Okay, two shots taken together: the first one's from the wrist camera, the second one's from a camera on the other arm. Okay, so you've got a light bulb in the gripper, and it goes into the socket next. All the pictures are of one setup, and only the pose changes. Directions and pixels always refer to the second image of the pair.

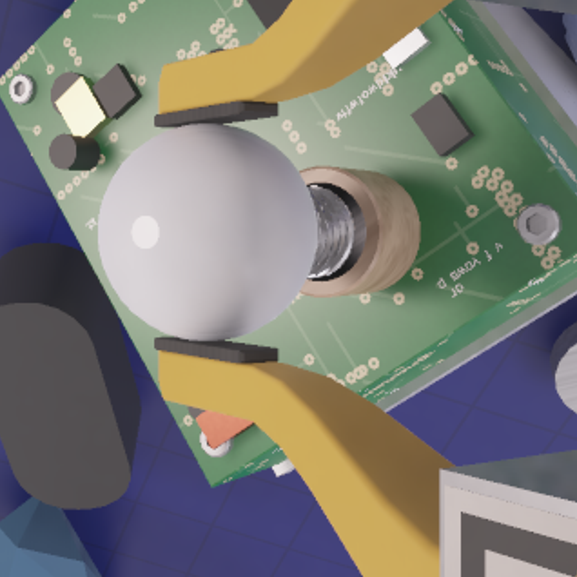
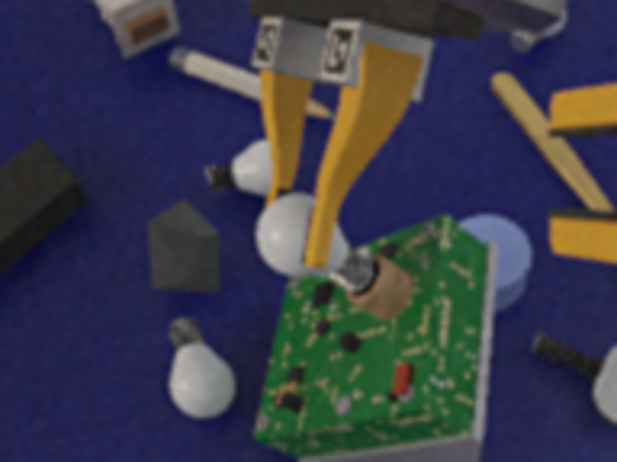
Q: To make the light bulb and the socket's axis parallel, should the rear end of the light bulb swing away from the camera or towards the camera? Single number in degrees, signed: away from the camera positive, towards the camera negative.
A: 0
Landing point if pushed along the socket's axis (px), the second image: [364, 277]
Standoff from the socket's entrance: 1.8 mm

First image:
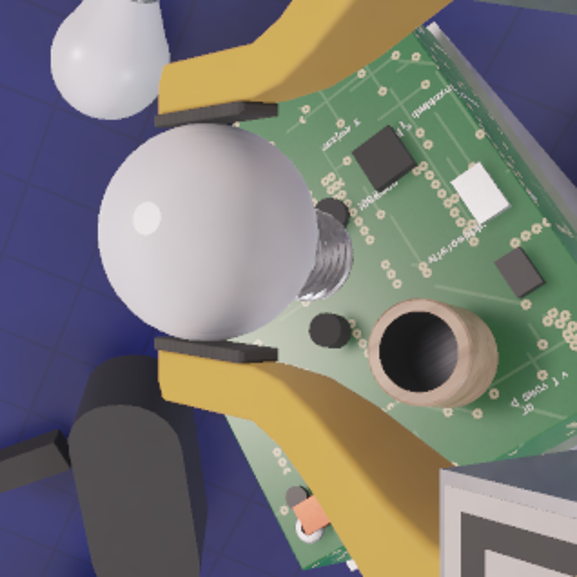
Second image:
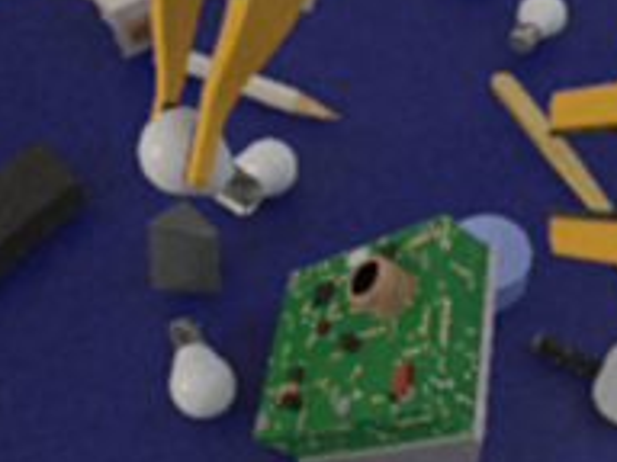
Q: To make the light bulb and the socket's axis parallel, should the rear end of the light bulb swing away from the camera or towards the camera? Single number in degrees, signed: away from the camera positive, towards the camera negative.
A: 2
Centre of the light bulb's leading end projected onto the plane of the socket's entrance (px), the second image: [352, 265]
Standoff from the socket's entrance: 42.8 mm
